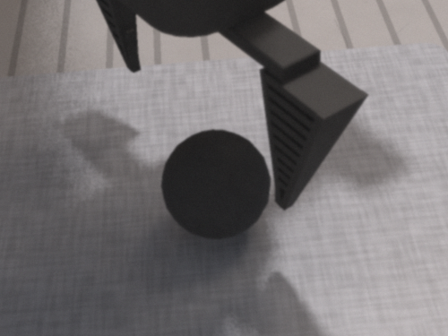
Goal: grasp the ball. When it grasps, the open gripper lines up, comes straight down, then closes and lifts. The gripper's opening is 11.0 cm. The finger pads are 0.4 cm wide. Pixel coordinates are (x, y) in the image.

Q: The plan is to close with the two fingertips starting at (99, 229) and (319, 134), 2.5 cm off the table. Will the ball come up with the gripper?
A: Yes.
